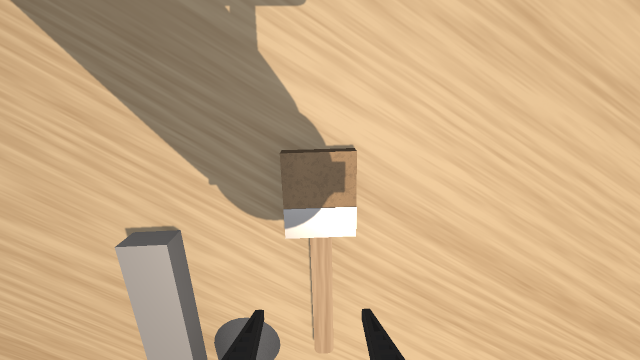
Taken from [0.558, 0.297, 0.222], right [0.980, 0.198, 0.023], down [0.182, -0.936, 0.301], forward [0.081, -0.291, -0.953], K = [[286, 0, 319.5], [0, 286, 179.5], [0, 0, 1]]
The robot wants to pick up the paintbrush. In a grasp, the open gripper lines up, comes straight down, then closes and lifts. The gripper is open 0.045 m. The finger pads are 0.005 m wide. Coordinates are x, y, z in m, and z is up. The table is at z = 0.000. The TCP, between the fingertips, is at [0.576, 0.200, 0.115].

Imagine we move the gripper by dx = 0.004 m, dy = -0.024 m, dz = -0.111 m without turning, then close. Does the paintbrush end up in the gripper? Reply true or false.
true

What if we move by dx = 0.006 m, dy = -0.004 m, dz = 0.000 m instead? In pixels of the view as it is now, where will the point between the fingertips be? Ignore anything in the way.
[323, 322]

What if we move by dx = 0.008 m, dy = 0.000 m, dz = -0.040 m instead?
[325, 265]

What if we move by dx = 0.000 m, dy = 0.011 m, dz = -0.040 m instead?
[316, 247]

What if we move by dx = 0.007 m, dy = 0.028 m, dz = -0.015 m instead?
[337, 247]
